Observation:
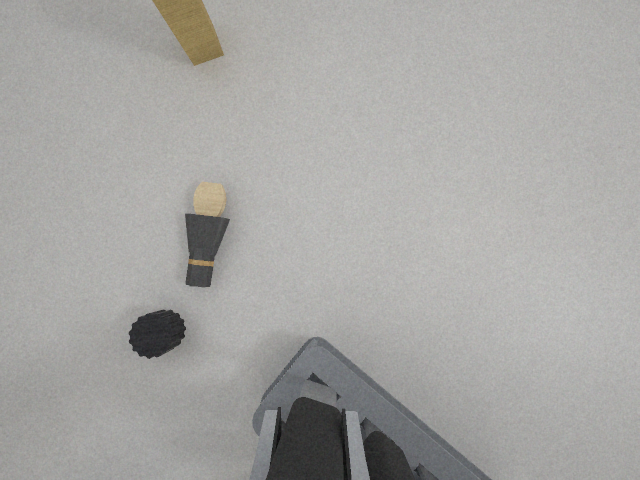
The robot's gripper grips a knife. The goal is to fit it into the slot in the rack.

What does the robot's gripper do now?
Tilt the knife's rear end 2.3° right, pivoting on its leading end. Turn it 22.9° clockwise, as seen from its rear end. Shift the knife 1.9 mm right and 3.8 mm to the far side. Then guide it straight in.
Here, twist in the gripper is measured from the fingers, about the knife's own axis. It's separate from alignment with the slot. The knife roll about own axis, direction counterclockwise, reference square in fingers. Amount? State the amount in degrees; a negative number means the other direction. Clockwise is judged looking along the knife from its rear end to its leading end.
-15.3
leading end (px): (320, 385)
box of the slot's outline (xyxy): [307, 373, 340, 403]
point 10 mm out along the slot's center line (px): (324, 395)
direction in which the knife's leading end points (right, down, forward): [0.05, 0.11, 0.99]
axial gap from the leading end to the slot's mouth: 6.9 mm
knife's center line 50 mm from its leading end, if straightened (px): (319, 431)
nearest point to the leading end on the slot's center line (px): (324, 392)
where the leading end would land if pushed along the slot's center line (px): (320, 380)
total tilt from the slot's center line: 2.8°
